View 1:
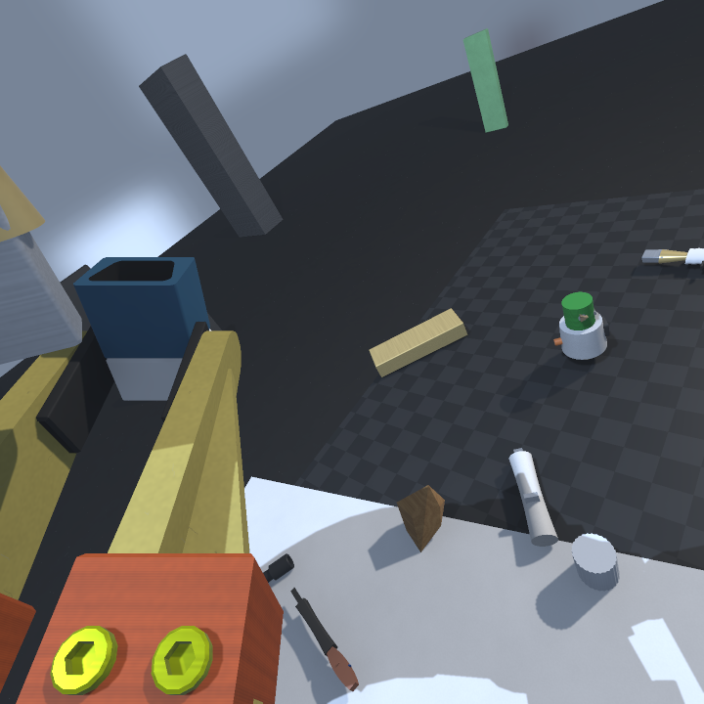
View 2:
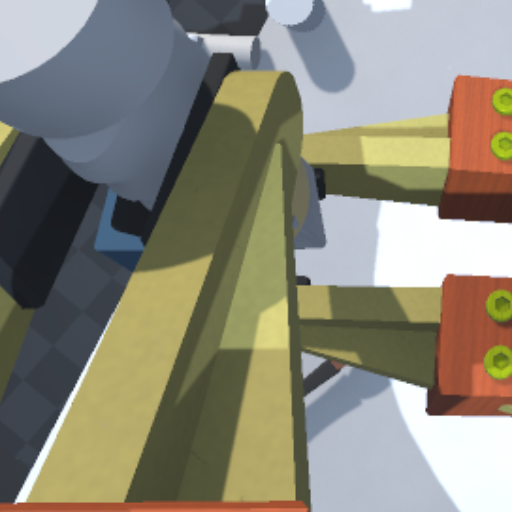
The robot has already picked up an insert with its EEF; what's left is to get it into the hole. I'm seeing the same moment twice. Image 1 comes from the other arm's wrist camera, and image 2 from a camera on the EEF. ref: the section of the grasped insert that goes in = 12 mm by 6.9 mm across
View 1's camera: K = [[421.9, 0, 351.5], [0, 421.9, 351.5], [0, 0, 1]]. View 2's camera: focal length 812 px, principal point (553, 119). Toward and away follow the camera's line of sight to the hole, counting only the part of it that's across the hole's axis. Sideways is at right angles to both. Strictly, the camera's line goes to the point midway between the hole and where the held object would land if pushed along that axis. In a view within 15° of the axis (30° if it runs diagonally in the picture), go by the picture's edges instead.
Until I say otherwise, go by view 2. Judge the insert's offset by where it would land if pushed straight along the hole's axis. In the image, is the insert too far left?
No
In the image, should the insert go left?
Yes
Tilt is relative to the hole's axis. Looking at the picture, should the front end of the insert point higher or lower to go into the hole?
lower
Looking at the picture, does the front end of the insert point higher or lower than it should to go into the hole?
higher
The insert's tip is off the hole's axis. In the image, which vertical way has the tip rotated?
Up
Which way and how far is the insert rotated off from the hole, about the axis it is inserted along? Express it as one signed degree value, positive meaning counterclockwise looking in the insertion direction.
+14.9°
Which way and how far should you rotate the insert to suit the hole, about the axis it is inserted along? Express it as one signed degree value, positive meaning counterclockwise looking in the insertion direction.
-14.9°
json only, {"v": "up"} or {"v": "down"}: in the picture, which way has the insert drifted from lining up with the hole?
{"v": "down"}
